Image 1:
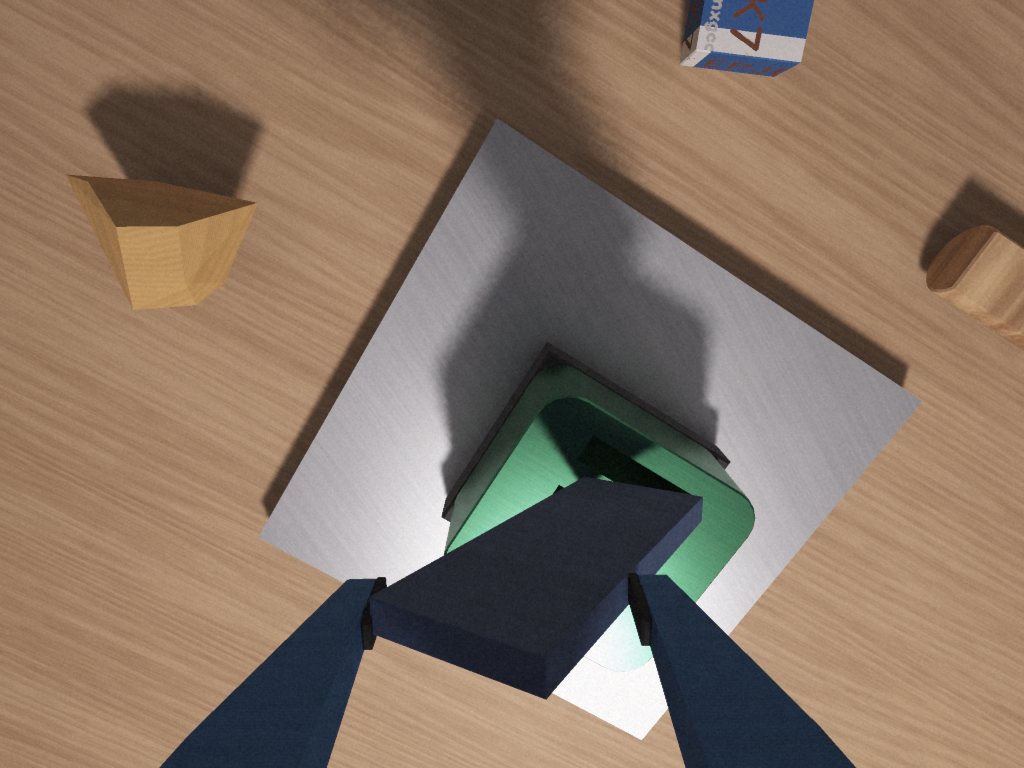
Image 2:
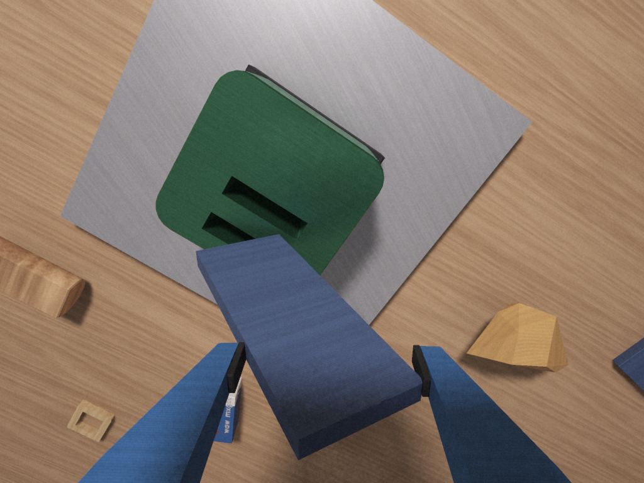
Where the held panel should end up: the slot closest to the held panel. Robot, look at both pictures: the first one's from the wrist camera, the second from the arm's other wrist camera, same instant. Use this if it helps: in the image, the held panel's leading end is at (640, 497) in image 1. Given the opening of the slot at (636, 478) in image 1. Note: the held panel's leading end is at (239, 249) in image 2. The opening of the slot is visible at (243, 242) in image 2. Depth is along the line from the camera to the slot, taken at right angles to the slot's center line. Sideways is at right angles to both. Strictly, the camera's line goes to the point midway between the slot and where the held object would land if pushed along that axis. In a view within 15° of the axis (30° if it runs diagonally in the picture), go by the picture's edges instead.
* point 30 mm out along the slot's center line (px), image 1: (658, 526)
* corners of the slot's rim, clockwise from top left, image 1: (593, 435), (694, 496), (677, 519), (576, 459)
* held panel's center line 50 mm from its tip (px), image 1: (561, 558)
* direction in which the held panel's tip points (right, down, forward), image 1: [0.51, -0.11, 0.85]
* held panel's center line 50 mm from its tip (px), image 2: (292, 319)
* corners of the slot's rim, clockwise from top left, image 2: (211, 211), (285, 256), (274, 272), (201, 228)
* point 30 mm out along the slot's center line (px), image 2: (226, 270)
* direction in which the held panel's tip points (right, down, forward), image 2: [-0.48, -0.42, 0.77]
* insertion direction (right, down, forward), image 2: [0.03, -0.34, 0.94]
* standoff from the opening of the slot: 0.0108 m
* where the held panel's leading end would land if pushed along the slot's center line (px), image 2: (245, 240)
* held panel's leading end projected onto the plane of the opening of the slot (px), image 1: (633, 481)
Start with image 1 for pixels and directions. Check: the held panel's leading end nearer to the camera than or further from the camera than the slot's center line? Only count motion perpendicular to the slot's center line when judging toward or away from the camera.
further
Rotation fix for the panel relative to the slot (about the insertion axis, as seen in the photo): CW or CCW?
CW
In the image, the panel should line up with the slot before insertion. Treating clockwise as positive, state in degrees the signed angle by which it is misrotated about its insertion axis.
-33°
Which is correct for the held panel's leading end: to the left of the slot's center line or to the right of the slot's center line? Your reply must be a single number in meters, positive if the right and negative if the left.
-0.0011
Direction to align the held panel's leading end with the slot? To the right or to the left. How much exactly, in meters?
right, 0.0011 m
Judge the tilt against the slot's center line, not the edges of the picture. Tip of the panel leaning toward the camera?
No
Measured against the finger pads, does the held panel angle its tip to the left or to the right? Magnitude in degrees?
right, 30°
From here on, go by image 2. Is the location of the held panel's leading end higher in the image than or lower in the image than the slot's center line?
higher
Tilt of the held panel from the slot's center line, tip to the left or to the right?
left
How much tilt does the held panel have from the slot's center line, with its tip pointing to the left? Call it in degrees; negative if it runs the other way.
30
